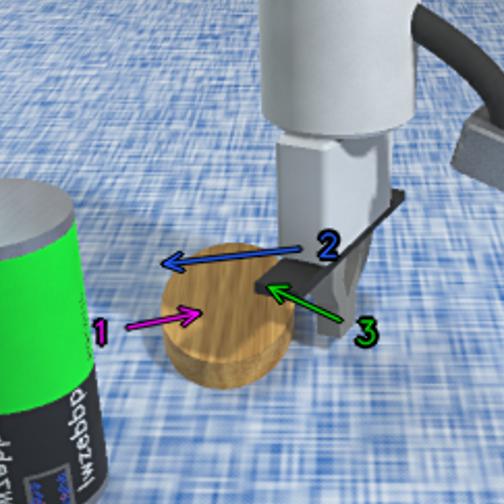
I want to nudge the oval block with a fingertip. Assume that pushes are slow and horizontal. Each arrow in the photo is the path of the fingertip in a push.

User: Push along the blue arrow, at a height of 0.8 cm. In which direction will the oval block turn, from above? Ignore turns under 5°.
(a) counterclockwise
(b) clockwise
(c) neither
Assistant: a
